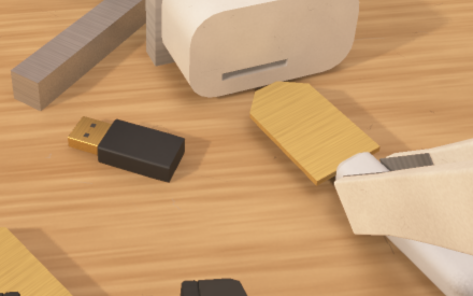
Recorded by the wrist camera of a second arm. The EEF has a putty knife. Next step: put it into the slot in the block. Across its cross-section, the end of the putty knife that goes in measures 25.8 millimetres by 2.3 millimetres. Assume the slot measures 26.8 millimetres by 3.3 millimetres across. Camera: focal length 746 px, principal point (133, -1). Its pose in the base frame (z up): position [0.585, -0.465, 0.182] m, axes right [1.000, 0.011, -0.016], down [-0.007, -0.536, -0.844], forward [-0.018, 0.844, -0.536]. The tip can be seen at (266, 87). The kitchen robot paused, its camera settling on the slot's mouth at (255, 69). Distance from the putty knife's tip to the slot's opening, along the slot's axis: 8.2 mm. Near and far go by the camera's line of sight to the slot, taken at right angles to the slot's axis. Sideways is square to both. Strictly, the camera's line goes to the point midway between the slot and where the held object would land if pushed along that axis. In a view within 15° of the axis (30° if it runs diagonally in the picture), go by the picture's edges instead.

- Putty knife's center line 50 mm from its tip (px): (362, 178)
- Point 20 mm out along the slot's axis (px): (280, 102)
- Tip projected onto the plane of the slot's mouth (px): (255, 74)
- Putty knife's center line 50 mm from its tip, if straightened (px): (340, 184)
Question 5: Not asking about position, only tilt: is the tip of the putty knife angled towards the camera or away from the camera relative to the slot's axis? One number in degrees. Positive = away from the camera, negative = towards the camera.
-6
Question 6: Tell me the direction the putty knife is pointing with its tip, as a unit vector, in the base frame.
[-0.48, 0.87, 0.02]
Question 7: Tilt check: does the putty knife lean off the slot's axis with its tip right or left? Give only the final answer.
Left
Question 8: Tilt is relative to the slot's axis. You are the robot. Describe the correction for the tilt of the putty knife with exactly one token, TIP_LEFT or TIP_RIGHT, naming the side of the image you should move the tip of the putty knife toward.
TIP_RIGHT
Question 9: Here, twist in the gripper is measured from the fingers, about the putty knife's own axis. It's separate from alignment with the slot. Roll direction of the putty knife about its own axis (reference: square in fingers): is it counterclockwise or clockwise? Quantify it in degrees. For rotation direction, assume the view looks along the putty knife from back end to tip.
Counterclockwise, 6°
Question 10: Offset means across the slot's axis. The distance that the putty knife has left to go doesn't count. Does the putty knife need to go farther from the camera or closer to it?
Closer to the camera, by 2.2 mm.
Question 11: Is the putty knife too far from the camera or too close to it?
Too far from the camera, by 2.2 mm.
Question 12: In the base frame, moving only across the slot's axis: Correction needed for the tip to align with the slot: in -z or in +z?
+z
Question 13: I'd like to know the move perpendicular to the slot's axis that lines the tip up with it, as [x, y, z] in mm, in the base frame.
[-0.5, -0.2, 2.3]
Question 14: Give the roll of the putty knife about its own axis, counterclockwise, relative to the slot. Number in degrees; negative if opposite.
6
